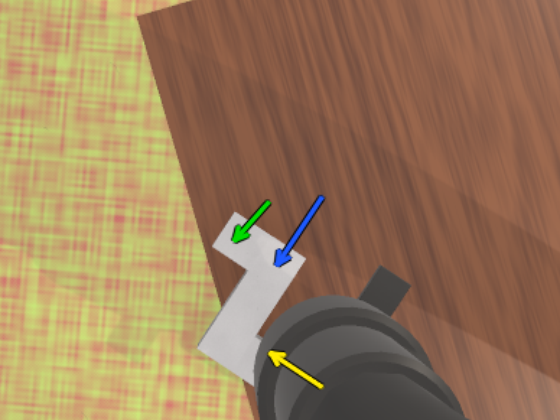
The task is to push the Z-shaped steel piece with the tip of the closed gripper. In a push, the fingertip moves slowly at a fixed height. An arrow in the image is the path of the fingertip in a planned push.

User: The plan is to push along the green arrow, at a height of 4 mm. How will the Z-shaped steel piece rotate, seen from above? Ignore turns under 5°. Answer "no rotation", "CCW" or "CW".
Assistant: CCW
